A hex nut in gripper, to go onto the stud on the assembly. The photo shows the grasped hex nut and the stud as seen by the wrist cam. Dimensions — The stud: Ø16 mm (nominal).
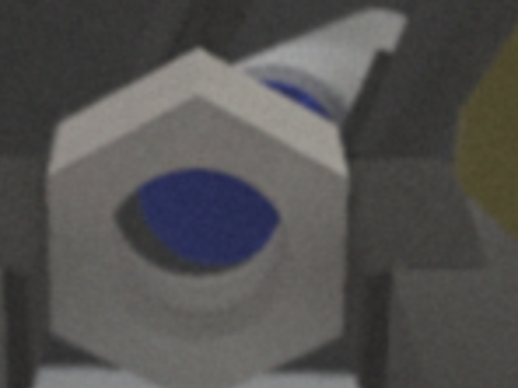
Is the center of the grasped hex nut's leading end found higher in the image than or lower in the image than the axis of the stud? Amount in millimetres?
0 mm
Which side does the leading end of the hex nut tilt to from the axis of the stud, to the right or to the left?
left
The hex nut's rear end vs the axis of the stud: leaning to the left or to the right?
right
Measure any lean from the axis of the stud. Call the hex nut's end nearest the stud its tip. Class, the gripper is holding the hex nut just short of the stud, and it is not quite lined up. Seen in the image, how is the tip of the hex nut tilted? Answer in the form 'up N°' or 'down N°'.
up 11°
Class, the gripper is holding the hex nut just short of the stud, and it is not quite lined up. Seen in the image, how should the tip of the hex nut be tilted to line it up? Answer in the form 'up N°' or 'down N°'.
down 11°
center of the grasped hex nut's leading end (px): (197, 198)
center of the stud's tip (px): (211, 188)
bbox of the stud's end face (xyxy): [141, 115, 284, 261]
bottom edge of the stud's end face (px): (211, 261)
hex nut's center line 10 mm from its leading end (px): (196, 239)
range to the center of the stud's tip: 16.2 cm
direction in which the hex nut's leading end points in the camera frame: [0.02, -0.33, 0.94]
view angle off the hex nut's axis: 22°
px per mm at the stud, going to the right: 9.9
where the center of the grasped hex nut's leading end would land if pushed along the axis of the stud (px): (211, 188)
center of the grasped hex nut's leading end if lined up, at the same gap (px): (197, 198)
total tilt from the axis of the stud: 19°
